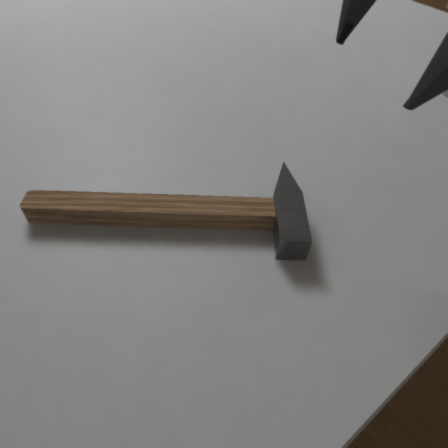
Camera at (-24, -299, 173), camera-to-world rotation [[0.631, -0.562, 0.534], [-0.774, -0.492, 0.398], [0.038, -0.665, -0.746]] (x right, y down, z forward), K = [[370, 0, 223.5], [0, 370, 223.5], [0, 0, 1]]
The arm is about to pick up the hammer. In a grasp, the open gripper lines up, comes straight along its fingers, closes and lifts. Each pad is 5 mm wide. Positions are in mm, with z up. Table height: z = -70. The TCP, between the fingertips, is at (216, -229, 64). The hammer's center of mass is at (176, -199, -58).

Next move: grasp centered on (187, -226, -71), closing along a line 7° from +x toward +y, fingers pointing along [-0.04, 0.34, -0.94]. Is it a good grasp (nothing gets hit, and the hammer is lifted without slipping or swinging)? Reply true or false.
false
